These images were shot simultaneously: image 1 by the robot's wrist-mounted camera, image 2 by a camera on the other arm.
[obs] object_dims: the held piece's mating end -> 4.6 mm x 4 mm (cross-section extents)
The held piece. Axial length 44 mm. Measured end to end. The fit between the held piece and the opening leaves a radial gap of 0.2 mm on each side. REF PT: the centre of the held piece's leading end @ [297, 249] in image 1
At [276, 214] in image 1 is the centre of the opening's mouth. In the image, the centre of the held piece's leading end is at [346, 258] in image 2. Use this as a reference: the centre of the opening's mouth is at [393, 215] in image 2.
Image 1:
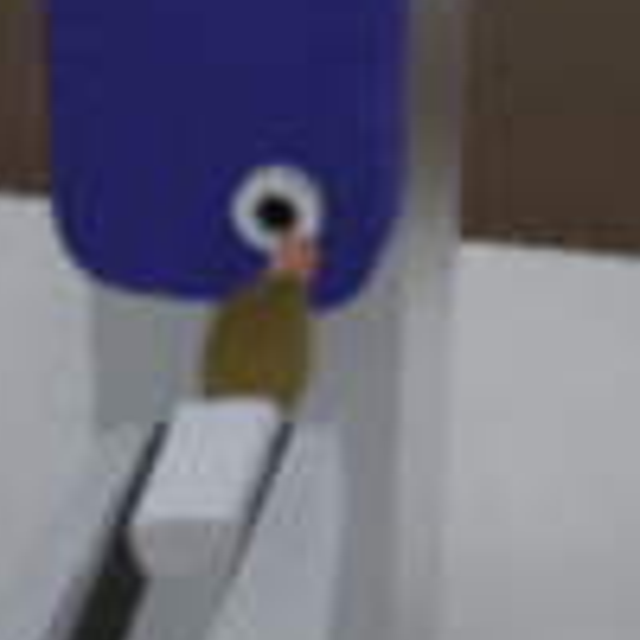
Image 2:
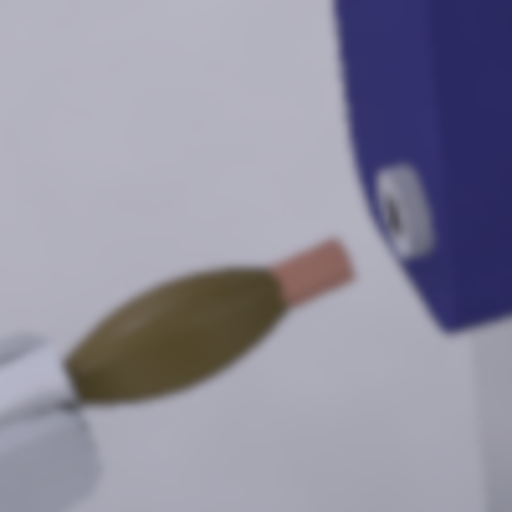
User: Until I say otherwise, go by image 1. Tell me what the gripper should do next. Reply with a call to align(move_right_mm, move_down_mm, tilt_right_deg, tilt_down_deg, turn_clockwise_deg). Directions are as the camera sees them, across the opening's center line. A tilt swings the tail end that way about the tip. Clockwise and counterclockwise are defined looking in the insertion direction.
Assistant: align(-3.5, -1.3, -1, -9, 10)
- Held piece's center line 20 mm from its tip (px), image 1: [253, 368]
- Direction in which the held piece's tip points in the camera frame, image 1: [0.01, -0.58, 0.81]
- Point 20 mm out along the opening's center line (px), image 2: [195, 268]
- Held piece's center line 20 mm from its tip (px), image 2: [155, 345]
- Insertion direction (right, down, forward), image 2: [0.91, -0.26, 0.32]
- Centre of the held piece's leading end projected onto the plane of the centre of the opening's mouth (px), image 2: [406, 241]
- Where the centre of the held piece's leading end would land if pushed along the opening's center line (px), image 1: [311, 226]
